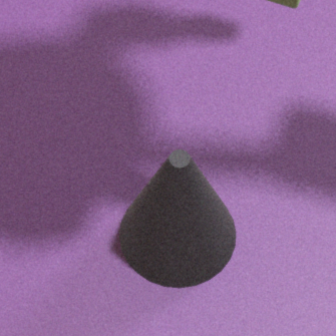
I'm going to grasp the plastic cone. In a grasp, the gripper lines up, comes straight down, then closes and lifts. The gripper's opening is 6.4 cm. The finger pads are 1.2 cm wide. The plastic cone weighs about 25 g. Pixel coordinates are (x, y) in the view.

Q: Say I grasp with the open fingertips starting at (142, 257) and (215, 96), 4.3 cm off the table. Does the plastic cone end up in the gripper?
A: Yes
